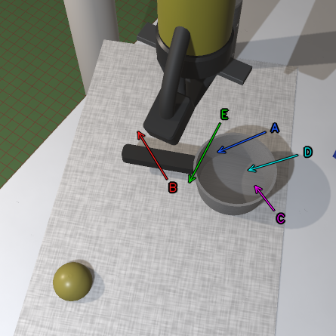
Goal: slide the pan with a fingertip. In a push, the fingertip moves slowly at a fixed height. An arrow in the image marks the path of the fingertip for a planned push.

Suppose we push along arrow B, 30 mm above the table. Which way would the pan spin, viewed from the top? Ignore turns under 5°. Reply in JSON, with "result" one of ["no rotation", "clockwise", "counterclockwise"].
{"result": "clockwise"}
